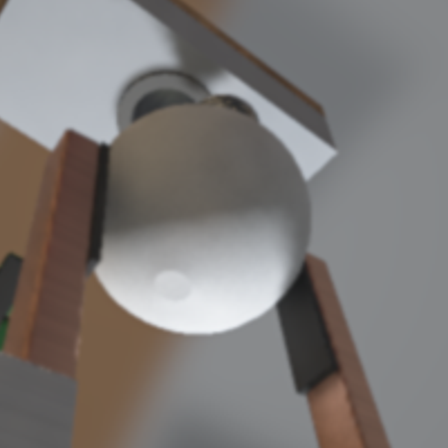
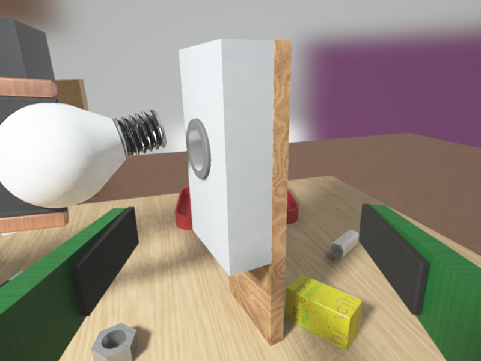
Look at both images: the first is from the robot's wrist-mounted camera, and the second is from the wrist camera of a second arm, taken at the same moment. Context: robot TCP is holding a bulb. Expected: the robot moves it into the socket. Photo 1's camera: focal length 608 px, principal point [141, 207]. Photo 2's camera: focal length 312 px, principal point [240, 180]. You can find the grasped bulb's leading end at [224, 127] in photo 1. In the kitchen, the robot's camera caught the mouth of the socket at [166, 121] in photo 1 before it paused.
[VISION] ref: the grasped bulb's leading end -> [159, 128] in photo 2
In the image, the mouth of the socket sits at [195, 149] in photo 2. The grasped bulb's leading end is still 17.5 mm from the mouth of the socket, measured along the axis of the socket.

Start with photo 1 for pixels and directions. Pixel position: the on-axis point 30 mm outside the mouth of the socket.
[161, 162]
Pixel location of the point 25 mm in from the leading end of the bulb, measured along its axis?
[214, 159]
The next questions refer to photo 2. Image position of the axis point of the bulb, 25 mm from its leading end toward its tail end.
[120, 138]
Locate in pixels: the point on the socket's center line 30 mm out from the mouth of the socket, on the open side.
[147, 155]
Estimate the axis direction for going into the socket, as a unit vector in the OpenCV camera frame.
[0.89, -0.16, 0.43]
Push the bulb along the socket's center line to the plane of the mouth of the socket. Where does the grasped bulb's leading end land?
[185, 125]
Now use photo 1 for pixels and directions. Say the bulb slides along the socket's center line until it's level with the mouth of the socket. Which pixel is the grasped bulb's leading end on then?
[223, 105]
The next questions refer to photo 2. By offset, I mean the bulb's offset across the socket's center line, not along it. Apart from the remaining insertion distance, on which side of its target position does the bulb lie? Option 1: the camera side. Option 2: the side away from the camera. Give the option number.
2
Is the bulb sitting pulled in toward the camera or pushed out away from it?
Pushed out away from the camera, 15.2 mm.
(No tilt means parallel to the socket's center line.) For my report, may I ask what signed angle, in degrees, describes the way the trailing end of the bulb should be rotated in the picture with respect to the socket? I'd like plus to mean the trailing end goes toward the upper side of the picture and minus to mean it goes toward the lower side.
+10°
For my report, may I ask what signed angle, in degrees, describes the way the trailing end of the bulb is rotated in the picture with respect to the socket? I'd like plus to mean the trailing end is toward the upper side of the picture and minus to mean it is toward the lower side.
-10°
